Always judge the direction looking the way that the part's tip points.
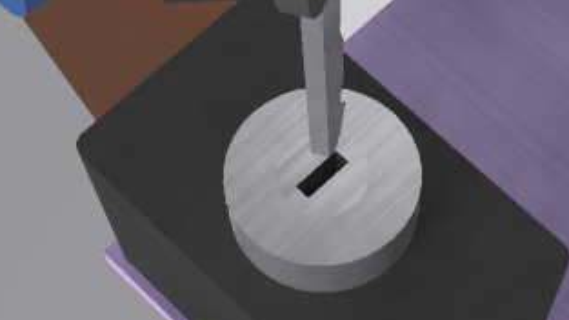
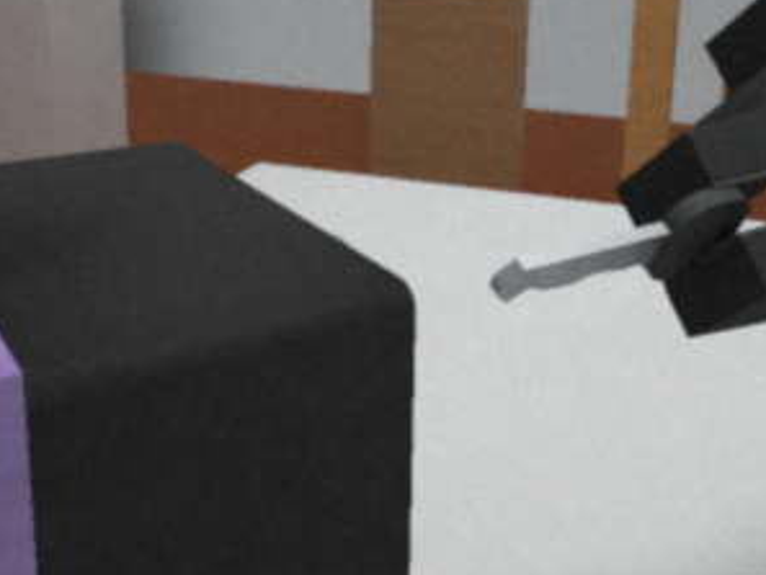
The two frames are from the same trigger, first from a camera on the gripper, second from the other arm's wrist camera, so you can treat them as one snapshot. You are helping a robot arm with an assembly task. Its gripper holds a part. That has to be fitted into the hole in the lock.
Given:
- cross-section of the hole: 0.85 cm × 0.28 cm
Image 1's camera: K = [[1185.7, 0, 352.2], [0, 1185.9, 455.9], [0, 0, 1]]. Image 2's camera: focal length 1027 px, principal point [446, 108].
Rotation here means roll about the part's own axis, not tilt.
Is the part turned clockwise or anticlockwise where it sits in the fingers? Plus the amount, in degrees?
clockwise, 18°
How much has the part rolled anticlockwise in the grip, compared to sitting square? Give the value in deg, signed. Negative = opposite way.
-18
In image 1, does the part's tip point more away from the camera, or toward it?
away
